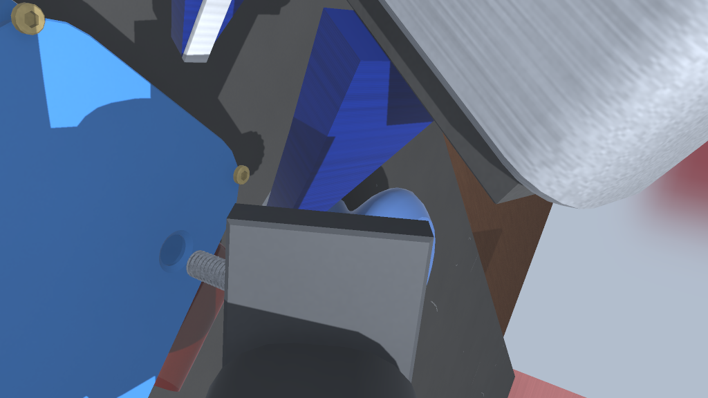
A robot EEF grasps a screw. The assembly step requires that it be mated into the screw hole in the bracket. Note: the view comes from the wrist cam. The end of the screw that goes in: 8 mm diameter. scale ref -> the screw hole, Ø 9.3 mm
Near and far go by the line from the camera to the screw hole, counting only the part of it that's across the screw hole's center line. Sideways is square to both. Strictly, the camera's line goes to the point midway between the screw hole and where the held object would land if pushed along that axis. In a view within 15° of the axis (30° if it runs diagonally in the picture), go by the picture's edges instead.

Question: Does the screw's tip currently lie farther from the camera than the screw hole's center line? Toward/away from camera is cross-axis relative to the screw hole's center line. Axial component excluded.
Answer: Yes
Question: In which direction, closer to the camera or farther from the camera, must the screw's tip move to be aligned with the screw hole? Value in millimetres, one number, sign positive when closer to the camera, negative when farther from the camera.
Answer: +1
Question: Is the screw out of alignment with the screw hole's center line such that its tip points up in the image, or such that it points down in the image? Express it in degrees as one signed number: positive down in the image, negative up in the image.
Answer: 0.0
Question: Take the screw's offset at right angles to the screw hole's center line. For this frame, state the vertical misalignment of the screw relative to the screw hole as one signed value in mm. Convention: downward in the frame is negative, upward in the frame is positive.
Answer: -1 mm
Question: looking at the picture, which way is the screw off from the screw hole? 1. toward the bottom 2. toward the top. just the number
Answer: 1
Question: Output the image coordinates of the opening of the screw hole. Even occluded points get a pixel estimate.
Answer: (176, 251)
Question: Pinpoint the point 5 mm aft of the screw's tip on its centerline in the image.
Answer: (209, 268)
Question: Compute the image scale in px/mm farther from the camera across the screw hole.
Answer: 2.4
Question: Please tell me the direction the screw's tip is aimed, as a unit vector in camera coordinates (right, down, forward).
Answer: [-0.85, -0.25, 0.46]
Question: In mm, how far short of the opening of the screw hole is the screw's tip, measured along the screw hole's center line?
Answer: 7 mm
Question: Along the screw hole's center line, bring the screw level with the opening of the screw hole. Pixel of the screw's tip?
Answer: (177, 255)
